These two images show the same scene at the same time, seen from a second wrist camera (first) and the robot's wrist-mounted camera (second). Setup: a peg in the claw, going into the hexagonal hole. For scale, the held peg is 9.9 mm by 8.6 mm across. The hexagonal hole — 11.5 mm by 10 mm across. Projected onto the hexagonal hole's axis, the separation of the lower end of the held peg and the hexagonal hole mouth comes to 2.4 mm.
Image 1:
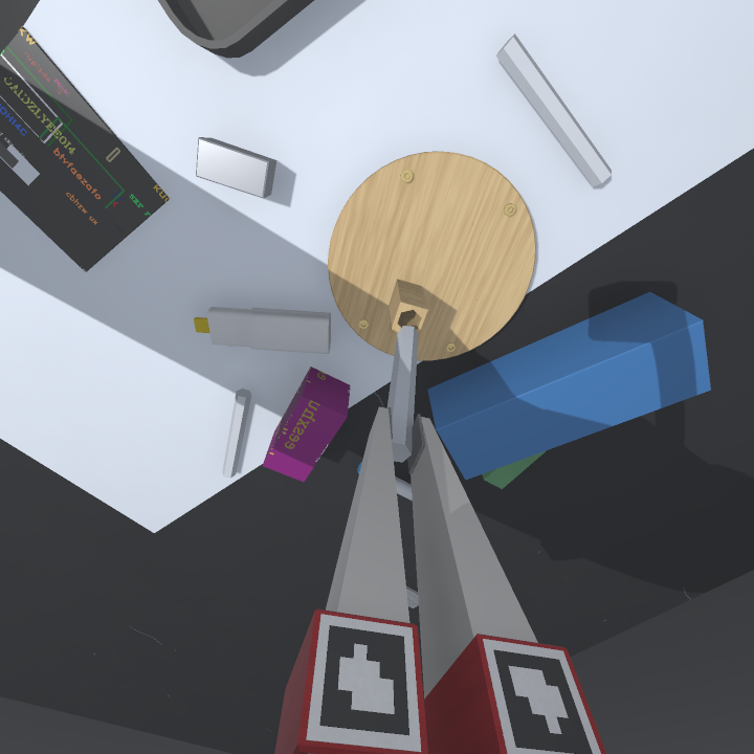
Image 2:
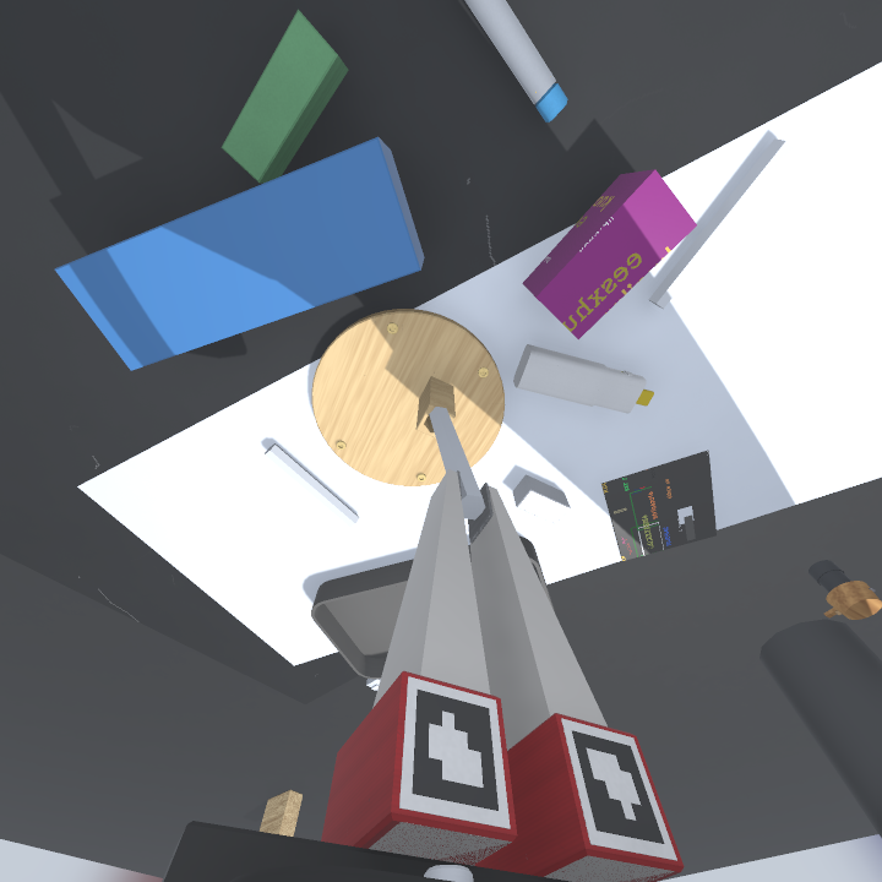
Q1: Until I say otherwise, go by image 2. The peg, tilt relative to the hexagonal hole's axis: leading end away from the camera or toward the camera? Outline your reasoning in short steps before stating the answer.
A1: If it were straight, the peg would be seen about 27° from end-on
It's seen about 23° from end-on
Its rear end leans 27 - 23 = 4° toward the camera, so its leading end points away from the camera
Answer: away
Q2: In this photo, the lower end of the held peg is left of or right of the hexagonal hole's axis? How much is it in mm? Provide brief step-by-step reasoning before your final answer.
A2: Leading end at (439, 415), hexagonal hole at (435, 423)
Gap along the axis ≈ 2.4 mm
Pushed straight in, it lands at (439, 413)
Its miss has a component of 3.5 px right
Scale that way ≈ 2.09 px/mm
Offset = 3.5 / 2.09 = 1.7 mm
Answer: right, 1.7 mm
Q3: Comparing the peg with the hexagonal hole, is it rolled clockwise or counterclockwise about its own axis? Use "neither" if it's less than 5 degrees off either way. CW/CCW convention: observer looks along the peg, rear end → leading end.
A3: clockwise
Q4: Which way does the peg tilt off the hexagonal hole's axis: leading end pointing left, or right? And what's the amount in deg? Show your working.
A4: Leading end at (439, 415)
50 mm back along its center line: (457, 467)
If it were straight, that would be at (438, 478)
The difference has a component of 18.1 px right
At about 2.76 px/mm, that's 18.1 / 2.76 = 6.6 mm
Its rear end leans asin(6.6 / 50) = 8° that way, so its leading end points left
Answer: left, 8 degrees
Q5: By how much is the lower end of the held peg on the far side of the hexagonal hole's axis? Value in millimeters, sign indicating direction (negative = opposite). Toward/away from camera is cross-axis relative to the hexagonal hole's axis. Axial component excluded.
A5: -5.4
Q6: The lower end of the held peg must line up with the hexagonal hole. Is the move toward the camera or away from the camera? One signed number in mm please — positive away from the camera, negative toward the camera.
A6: 5.4
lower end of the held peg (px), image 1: (407, 334)
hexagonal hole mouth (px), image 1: (409, 321)
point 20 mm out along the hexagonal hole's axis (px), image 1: (413, 339)
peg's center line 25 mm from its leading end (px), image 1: (404, 364)
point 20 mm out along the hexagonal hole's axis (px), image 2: (435, 444)
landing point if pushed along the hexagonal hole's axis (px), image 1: (407, 331)
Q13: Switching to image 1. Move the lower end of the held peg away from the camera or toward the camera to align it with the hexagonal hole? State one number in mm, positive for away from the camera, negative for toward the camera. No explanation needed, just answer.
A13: -5.3
